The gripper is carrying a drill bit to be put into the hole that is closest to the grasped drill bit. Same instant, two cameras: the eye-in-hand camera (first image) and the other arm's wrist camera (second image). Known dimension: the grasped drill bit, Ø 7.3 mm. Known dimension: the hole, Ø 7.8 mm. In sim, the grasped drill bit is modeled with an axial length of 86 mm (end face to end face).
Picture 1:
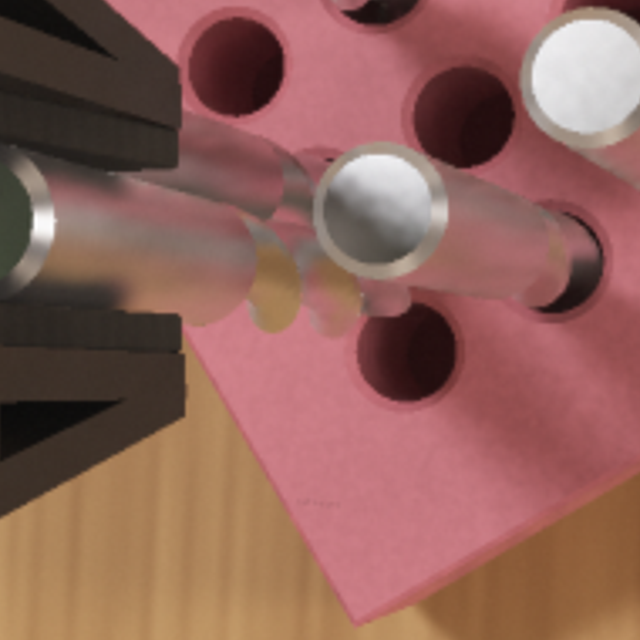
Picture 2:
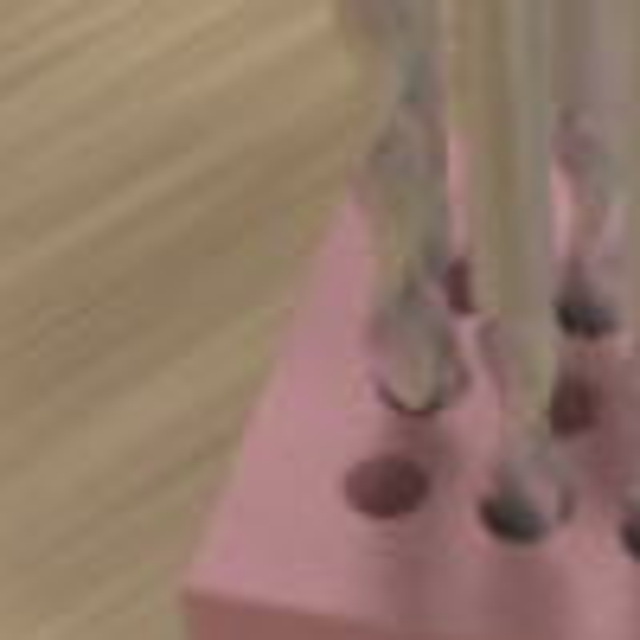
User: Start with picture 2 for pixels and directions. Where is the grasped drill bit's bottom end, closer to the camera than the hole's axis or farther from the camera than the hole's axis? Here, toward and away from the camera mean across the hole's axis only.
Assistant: Farther
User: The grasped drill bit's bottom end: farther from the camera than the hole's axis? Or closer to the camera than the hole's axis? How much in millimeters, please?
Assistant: Farther, 4 mm
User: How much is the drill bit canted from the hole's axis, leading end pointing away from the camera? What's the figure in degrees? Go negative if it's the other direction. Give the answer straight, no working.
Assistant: 0.1
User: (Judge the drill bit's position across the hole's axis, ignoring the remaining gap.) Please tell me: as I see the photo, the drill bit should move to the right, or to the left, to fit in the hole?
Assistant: To the left
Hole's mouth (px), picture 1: (404, 351)
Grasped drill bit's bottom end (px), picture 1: (363, 292)
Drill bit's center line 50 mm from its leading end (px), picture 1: (186, 260)
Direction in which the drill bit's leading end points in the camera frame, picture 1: [0.29, 0.01, 0.96]
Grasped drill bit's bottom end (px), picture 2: (403, 383)
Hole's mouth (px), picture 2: (384, 480)
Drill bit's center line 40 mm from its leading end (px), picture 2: (379, 39)
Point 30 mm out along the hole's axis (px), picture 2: (363, 239)
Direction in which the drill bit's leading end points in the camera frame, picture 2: [0.04, 0.66, 0.75]
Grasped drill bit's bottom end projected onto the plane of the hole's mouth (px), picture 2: (408, 447)
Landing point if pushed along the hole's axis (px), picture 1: (386, 296)
